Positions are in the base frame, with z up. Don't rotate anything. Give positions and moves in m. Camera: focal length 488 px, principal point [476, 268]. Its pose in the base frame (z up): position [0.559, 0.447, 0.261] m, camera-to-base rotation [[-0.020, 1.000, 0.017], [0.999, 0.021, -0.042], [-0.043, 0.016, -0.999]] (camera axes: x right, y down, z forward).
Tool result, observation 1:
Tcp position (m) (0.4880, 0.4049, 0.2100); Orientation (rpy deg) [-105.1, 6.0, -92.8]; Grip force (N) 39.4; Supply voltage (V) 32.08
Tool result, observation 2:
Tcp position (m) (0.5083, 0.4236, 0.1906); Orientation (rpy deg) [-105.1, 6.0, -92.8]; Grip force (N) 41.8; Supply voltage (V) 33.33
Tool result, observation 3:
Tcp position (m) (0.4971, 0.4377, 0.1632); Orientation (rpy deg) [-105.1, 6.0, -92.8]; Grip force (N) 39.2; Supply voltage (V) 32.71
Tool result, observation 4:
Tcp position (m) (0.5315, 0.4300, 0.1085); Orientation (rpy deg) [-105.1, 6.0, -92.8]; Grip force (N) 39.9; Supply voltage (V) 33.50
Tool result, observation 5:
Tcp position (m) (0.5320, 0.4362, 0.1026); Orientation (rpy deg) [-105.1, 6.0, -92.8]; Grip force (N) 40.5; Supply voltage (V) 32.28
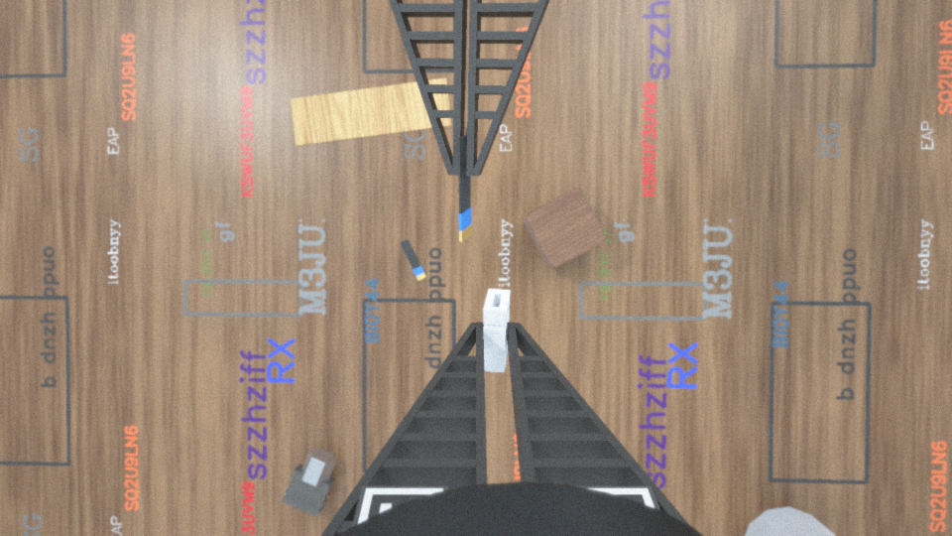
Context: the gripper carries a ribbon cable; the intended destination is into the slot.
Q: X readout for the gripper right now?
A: 0.5320

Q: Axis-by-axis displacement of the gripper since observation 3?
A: (0.0349, -0.0015, -0.0606)

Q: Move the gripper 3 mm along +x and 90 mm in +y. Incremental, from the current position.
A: (0.0030, 0.0900, 0.0000)

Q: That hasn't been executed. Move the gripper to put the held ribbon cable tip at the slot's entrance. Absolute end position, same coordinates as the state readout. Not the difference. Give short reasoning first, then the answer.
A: Now at (0.5320, 0.4362, 0.1026)
Move by (0.0195, 0.0113, 0.0178)
x: 0.5320 + 0.0195 = 0.5515
y: 0.4362 + 0.0113 = 0.4475
z: 0.1026 + 0.0178 = 0.1204
Answer: (0.5515, 0.4475, 0.1204)
